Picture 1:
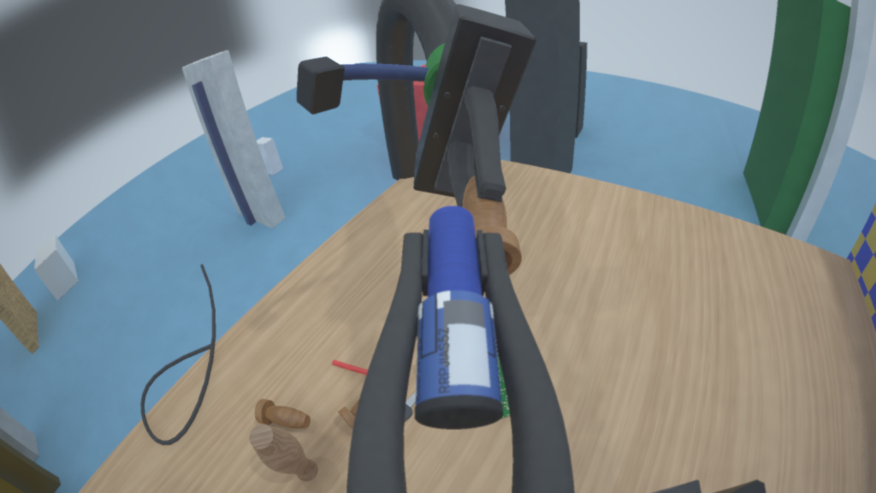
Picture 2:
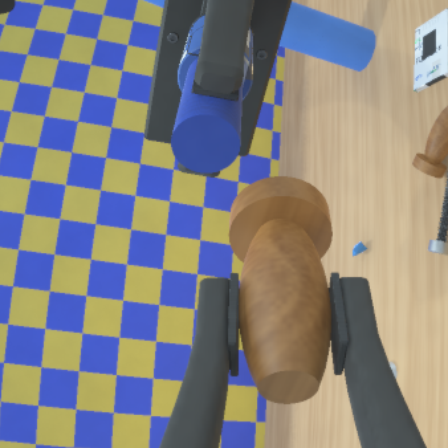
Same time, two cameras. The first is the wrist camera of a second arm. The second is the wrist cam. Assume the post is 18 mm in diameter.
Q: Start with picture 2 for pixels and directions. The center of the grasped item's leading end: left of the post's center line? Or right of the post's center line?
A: Right
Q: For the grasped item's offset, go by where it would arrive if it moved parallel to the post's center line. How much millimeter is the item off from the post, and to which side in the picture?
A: 20.6 mm to the right
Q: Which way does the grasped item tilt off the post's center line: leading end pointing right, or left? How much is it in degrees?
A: 0°
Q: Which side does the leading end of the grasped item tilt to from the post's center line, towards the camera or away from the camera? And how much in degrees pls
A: 0°
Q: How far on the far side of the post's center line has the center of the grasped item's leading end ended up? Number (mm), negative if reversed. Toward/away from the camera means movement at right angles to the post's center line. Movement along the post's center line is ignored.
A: 23.3
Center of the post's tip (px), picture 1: [451, 222]
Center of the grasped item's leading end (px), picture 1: [491, 262]
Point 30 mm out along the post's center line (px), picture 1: [449, 177]
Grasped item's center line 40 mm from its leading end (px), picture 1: [483, 204]
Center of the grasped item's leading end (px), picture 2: [279, 216]
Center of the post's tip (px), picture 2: [205, 144]
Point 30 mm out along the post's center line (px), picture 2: [196, 217]
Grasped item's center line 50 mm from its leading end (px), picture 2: [287, 358]
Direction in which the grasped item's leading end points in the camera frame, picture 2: [-0.02, -0.74, 0.68]
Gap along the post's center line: 0.1 mm
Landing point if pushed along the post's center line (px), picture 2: [279, 215]
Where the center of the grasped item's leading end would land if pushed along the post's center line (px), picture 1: [491, 262]
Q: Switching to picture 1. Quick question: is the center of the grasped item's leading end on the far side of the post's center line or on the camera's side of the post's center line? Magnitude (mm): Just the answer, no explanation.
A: Far side, 27.2 mm
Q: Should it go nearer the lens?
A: Yes
